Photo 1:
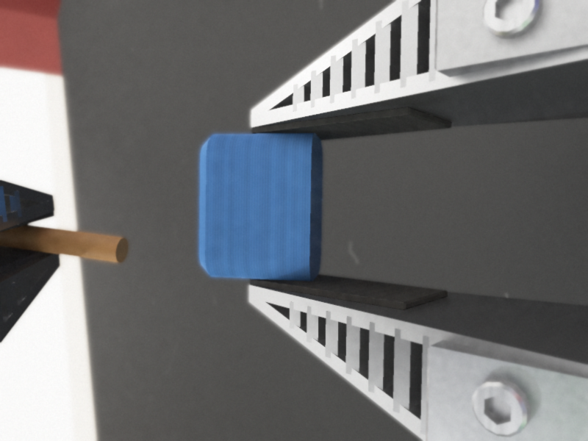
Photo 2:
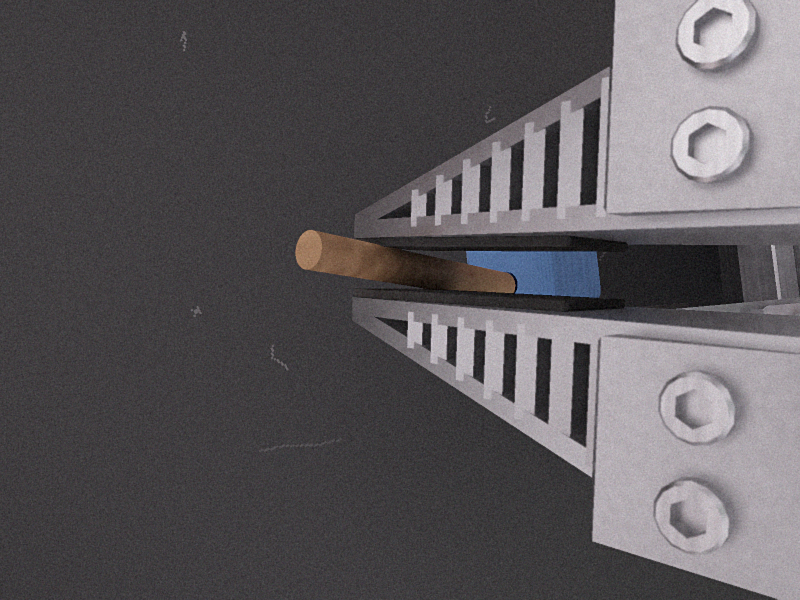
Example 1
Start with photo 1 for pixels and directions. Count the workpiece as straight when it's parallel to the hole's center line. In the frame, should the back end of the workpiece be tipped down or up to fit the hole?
down
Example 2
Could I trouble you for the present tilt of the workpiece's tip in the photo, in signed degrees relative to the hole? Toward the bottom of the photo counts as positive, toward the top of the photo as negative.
+6°
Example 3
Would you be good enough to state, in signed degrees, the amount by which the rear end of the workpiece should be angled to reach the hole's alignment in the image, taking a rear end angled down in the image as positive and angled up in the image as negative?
+6°
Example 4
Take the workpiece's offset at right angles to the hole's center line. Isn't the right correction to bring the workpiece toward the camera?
No
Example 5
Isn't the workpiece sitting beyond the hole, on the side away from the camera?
No
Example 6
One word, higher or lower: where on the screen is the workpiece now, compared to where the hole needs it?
lower
